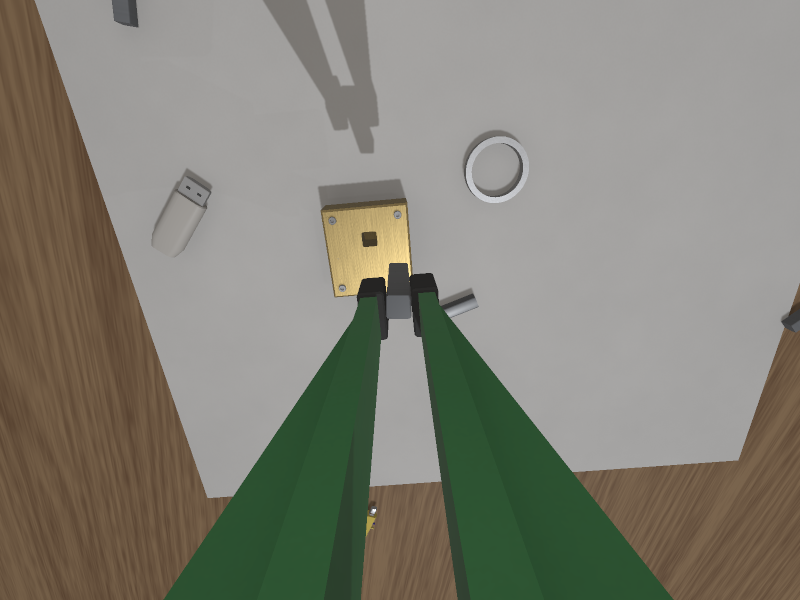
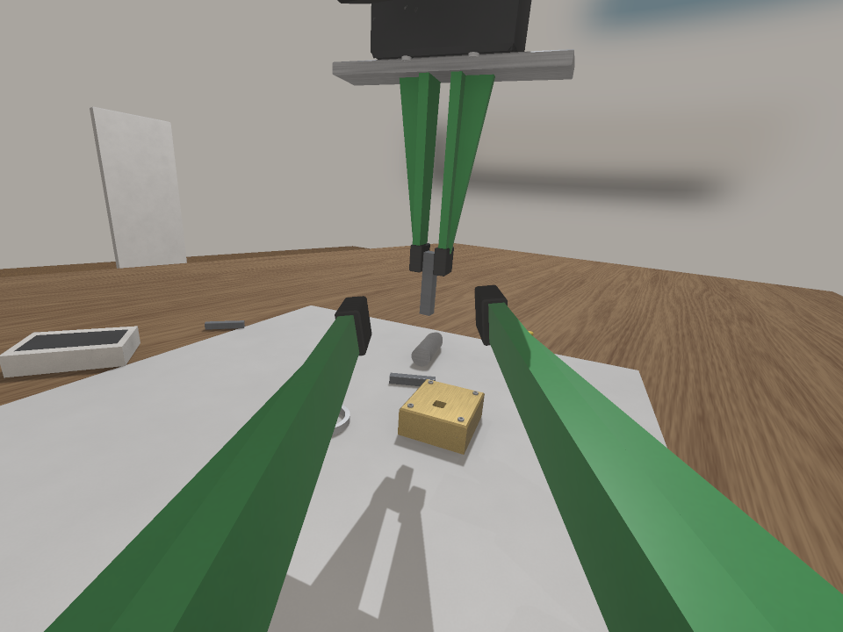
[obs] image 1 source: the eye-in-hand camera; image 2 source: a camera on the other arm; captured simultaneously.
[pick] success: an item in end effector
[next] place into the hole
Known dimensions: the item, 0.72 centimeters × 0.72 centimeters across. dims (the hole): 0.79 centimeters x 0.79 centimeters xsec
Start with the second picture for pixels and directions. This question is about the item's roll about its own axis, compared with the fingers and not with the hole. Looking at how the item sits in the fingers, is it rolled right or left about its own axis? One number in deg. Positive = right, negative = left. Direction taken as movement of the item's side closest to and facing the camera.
-5

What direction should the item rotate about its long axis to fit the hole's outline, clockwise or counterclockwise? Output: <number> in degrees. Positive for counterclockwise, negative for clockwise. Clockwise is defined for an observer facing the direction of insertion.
5

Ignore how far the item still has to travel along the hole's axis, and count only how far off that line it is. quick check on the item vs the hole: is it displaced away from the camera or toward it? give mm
away from the camera, 4 mm

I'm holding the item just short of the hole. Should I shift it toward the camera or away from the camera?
I should shift it toward the camera.

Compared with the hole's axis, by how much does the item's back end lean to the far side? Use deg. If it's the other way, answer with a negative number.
-3
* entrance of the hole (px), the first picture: (369, 239)
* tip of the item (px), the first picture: (398, 272)
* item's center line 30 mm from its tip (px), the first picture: (398, 298)
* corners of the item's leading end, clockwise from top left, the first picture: (388, 263), (407, 263), (407, 281), (389, 281)
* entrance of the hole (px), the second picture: (439, 404)
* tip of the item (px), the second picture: (426, 313)
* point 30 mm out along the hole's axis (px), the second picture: (443, 362)
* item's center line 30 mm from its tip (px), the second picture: (430, 265)
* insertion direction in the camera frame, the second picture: [-0.07, 0.96, 0.29]
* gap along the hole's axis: 60 mm
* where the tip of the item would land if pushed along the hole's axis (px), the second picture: (420, 399)
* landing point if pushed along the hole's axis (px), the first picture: (395, 237)

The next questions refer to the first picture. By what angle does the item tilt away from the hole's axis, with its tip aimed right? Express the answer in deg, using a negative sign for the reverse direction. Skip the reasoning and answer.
1

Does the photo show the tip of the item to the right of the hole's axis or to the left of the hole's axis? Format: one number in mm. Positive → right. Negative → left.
14

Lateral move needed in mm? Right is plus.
-14 mm
